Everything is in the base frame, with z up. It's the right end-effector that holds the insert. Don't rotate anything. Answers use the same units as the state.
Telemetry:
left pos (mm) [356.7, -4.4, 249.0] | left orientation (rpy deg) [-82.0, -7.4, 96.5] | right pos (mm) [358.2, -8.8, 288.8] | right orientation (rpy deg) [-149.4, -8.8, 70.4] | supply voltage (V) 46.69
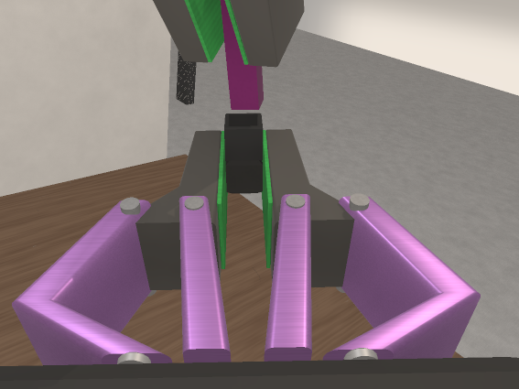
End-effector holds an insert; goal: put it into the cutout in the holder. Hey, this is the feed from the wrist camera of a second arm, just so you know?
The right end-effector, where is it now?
[358.2, -8.8, 288.8]
